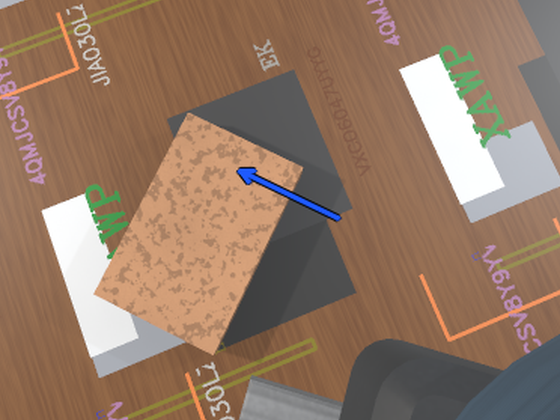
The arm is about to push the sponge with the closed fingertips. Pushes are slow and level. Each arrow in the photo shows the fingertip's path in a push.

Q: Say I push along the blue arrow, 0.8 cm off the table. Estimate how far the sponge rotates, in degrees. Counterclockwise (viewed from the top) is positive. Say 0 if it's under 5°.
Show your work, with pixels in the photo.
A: The push goes from (337, 218) to (240, 171).
In the photo, it goes mostly left.
The center of mass is at (202, 231).
The push's line passes above the center of mass.
Pushing left, above the center of mass, turns it counterclockwise.
Answer: 31
